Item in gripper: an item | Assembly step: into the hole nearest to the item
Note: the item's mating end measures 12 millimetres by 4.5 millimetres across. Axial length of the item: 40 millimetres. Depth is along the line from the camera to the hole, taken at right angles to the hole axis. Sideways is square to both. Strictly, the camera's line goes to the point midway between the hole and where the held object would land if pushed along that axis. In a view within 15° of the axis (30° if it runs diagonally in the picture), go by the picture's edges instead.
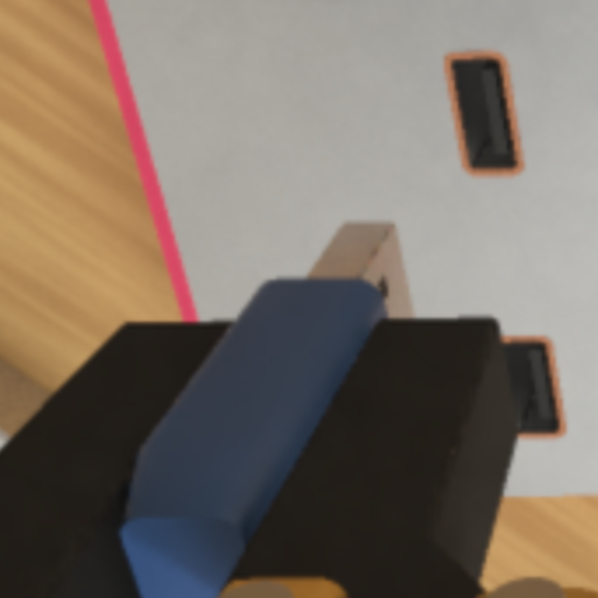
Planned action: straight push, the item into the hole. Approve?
Yes. It's lined up and straight, so push it straight in.
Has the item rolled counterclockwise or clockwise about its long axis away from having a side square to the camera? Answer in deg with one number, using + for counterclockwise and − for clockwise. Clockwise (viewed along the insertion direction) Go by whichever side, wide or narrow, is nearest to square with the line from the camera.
36
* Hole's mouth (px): (484, 115)
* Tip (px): (382, 283)
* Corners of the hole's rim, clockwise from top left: (449, 58), (499, 58), (518, 169), (469, 169)
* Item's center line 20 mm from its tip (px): (303, 414)
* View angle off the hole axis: 28 degrees
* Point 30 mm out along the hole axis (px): (402, 251)
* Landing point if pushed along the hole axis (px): (483, 115)
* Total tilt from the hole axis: 0 degrees
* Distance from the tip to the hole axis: 0 mm
